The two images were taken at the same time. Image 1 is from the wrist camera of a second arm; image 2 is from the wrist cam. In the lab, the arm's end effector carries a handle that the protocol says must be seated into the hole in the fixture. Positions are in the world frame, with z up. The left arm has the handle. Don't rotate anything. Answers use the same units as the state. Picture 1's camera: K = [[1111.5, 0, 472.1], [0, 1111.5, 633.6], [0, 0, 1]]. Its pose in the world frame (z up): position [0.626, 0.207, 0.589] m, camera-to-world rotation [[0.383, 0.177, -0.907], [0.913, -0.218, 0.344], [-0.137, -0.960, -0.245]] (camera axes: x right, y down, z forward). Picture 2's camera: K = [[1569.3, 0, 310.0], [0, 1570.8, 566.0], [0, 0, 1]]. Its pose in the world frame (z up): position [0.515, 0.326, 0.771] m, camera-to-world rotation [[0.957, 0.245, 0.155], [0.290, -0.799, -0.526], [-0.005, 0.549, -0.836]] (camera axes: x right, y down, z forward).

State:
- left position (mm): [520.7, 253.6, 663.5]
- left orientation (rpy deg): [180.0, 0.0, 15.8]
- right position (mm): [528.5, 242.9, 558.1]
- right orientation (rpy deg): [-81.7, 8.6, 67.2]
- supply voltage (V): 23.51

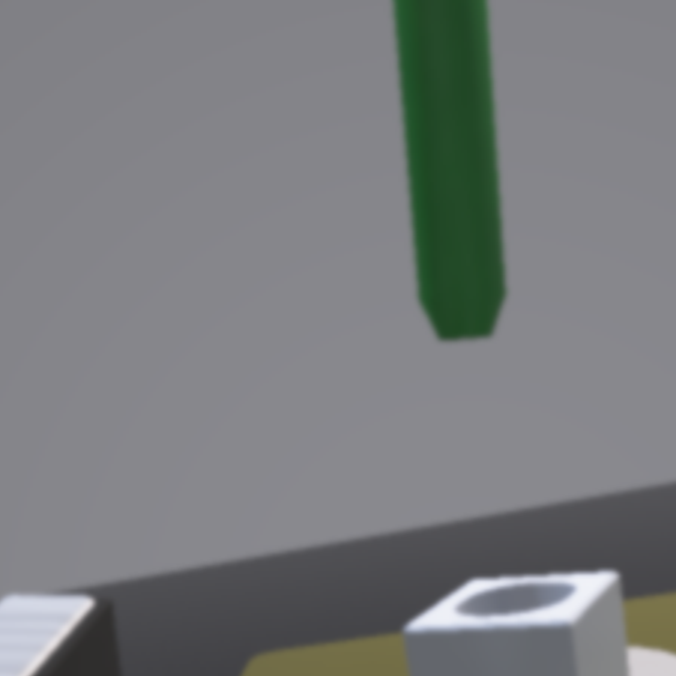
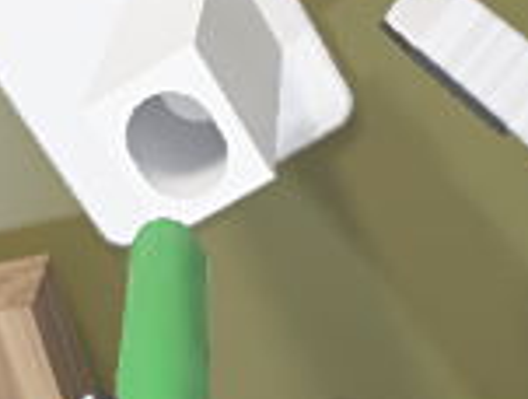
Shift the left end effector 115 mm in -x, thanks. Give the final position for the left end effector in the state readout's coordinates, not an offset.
[405.7, 253.6, 663.5]
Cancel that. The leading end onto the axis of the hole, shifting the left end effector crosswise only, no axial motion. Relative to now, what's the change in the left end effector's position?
[-2.1, 2.6, 0.0]
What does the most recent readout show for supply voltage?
23.51 V
